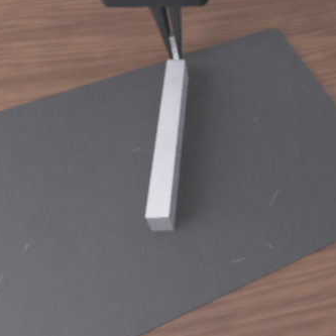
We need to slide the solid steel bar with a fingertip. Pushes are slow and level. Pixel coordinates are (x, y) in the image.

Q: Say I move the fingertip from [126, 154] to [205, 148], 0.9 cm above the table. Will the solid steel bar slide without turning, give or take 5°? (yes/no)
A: no
